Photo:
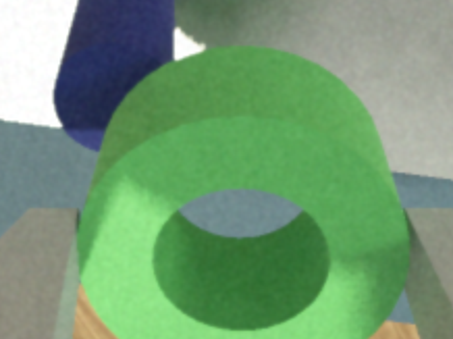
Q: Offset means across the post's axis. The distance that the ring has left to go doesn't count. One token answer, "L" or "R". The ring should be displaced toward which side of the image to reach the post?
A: L

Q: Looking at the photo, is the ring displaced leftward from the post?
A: No

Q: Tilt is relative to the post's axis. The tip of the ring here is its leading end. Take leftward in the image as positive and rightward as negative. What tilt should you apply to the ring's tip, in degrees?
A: 4°

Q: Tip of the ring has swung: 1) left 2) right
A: 2

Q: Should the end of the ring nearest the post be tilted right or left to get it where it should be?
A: left

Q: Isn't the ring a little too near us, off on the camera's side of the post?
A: No

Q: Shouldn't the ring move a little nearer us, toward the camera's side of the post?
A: Yes
